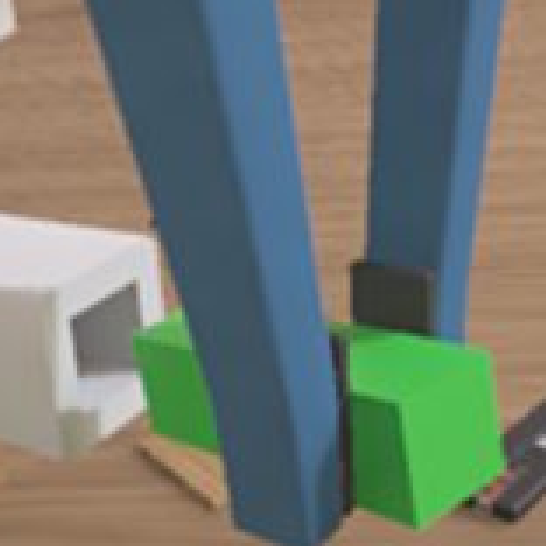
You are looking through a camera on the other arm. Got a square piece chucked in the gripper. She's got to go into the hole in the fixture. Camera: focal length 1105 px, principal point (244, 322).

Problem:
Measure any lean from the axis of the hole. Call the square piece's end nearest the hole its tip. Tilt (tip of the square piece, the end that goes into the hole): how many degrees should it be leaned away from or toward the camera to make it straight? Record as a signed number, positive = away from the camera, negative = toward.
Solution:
-18°
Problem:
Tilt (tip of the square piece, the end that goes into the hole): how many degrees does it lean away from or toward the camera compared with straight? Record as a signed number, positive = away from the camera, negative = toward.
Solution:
18°
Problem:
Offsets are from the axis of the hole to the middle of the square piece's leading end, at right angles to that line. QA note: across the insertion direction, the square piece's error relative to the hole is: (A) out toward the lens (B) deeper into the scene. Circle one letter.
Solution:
A
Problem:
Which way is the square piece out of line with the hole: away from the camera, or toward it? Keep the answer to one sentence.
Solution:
It is out of line toward the camera.
